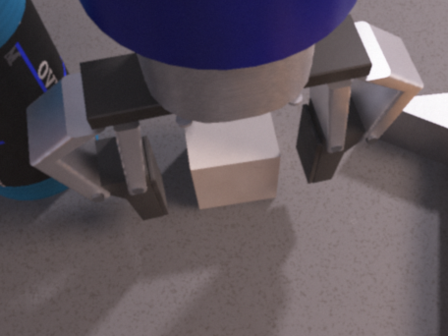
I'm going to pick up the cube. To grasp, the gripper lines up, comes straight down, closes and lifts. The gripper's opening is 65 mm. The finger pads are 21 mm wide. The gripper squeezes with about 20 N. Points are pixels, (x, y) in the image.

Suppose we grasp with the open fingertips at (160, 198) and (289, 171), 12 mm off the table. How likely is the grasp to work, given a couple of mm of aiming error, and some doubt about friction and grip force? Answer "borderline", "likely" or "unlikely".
likely
